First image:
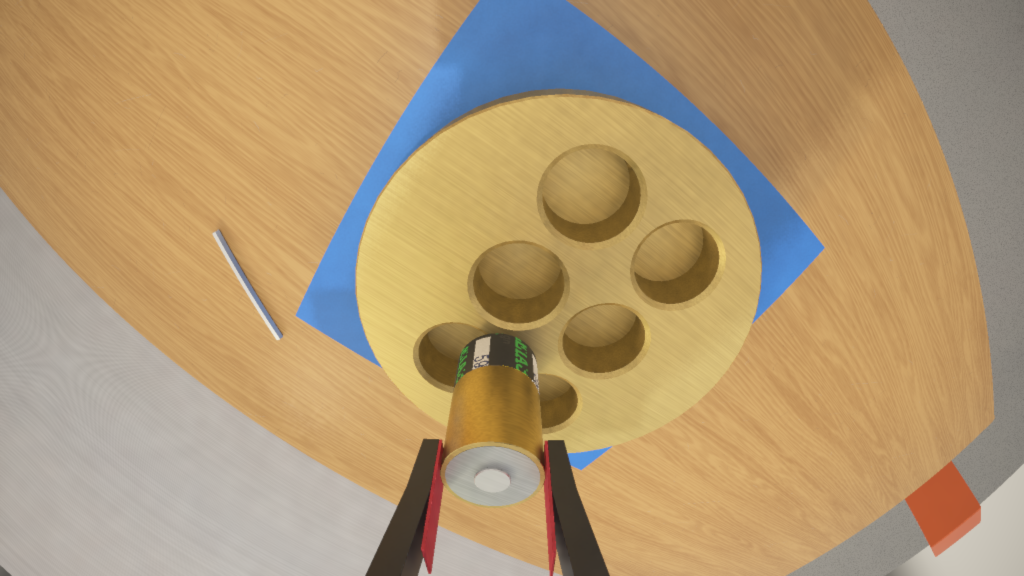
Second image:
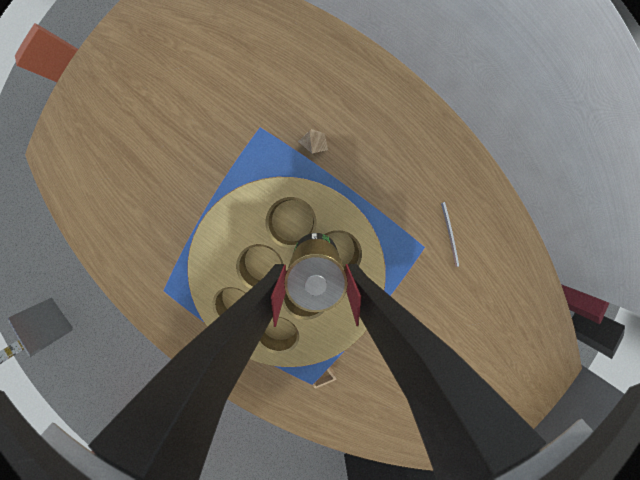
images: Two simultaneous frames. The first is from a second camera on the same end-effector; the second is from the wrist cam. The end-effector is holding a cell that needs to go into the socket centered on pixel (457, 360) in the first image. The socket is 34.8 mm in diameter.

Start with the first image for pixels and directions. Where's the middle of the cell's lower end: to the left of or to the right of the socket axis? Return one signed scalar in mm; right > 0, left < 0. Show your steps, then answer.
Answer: Tip at (497, 366), socket at (457, 360)
Gap along the axis ≈ 1.2 mm
Pushed straight in, it lands at (497, 364)
Its miss has a component of 40.1 px right
Scale that way ≈ 2.38 px/mm
Offset = 40.1 / 2.38 = 16.8 mm
Answer: 16.8
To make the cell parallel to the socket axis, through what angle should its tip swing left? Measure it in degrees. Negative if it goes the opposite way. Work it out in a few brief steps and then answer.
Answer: Tip at (497, 366)
50 mm back along its center line: (493, 453)
If it were straight, that would be at (488, 459)
The difference has a component of 3.8 px right
At about 3.01 px/mm, that's 3.8 / 3.01 = 1.3 mm
Its tail end leans asin(1.3 / 50) = 1° that way, so its tip points left
Answer: -1
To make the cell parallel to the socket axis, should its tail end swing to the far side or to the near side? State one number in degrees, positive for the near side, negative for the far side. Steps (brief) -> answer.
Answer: If it were straight, the cell would be seen about 39° from end-on
It's seen about 36° from end-on
Its tail end leans 39 - 36 = 3° to the near side, so its tip points to the far side
Answer: -3
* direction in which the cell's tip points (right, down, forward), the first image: [0.00, -0.44, 0.90]
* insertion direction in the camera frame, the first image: [0.04, -0.49, 0.87]
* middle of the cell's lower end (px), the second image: (315, 254)
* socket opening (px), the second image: (337, 255)
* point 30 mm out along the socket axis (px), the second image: (343, 264)
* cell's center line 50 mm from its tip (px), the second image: (315, 277)
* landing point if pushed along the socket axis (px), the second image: (315, 253)
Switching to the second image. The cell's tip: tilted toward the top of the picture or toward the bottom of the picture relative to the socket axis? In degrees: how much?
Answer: up, 3 degrees
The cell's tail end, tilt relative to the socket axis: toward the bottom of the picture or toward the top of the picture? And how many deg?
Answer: down, 3 degrees
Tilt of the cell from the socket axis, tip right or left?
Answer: right
